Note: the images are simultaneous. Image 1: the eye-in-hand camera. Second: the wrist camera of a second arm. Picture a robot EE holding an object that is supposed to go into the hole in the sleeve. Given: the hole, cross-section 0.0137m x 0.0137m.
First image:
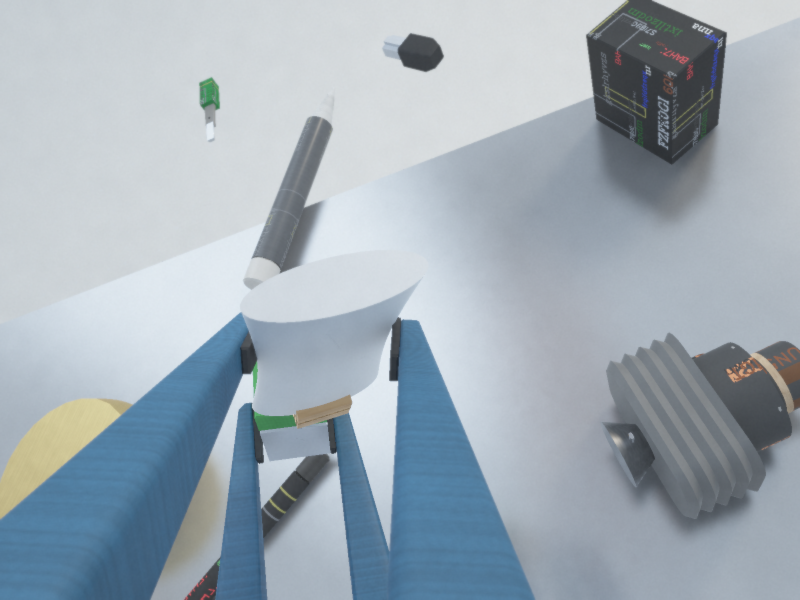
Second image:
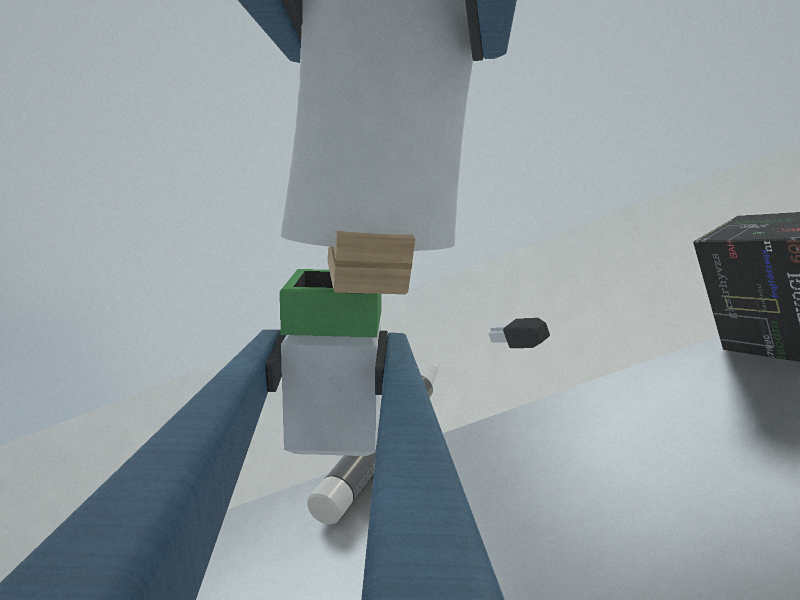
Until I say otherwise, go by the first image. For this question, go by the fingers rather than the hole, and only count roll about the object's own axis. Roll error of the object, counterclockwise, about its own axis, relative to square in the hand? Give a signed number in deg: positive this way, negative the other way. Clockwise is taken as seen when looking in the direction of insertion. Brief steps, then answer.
Across its tip, its midline runs from (290, 404) to (338, 389)
Square in the fingers, that would run from (290, 394) to (339, 399)
So it's rolled about 23° counterclockwise
Answer: 23
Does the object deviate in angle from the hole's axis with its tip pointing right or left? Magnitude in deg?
5° left
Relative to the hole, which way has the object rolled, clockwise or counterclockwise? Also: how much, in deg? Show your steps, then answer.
Across its tip, its midline runs from (290, 404) to (338, 389)
Matched to the hole, that would run from (290, 399) to (339, 394)
So it's rolled about 12° counterclockwise
Answer: 12° counterclockwise
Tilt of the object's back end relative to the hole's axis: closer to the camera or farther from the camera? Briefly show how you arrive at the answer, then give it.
If it were straight, the object would be seen about 25° from end-on
It's seen about 16° from end-on
Its back end leans 25 - 16 = 9° closer to the camera, so its tip points farther from the camera
Answer: closer
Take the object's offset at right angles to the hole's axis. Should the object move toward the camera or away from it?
away
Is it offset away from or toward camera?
Toward
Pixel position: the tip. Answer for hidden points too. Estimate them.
(315, 397)
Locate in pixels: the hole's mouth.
(287, 381)
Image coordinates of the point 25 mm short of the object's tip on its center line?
(321, 366)
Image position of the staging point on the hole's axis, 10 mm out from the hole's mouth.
(284, 363)
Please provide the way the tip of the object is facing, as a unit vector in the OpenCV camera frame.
[-0.18, 0.39, 0.90]
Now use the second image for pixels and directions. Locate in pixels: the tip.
(366, 278)
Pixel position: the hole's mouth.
(334, 279)
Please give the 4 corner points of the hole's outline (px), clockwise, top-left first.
(304, 270), (371, 272), (366, 288), (292, 286)
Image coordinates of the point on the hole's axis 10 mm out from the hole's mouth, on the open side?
(333, 228)
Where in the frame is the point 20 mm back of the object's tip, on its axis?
(376, 172)
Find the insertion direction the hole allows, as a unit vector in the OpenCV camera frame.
[-0.02, 0.96, 0.27]
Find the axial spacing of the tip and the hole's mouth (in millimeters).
1.7
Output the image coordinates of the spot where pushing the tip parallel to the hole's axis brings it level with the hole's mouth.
(365, 287)
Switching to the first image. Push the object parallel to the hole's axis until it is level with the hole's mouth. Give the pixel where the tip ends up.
(315, 399)
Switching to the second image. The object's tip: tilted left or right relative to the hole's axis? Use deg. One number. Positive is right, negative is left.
-5
